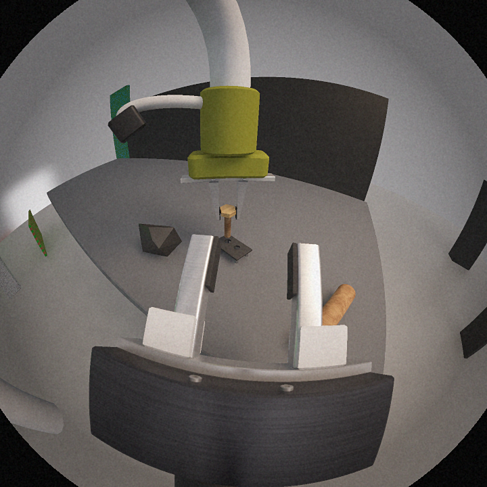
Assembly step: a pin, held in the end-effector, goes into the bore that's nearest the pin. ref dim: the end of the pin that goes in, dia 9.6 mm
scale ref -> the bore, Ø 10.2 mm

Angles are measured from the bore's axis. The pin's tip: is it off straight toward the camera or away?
Away, by 9°.
